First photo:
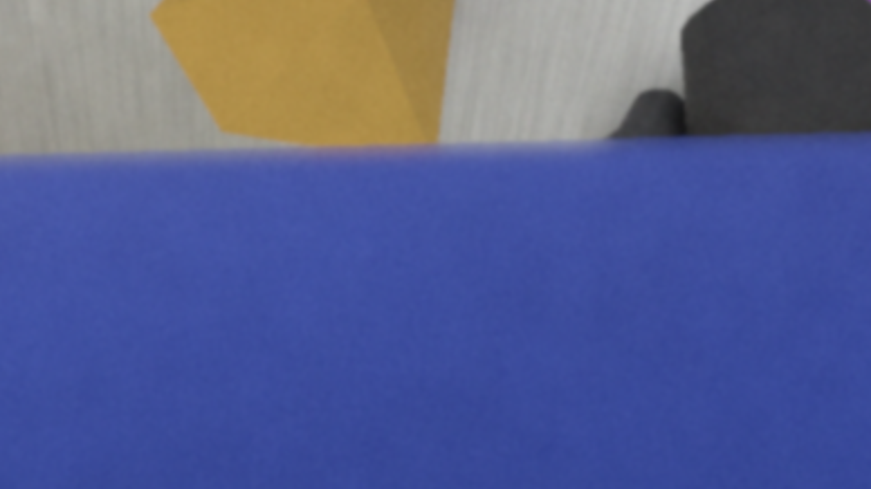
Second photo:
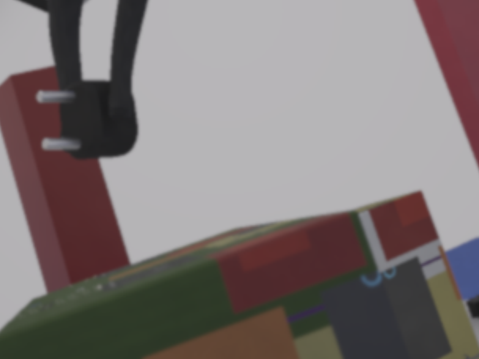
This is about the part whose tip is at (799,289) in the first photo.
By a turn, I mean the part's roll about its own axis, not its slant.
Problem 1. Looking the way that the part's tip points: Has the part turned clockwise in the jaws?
no
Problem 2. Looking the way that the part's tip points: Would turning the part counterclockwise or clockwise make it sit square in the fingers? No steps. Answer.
clockwise
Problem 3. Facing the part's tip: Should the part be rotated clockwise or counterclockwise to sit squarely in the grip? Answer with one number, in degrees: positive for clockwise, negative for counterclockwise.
-12.7
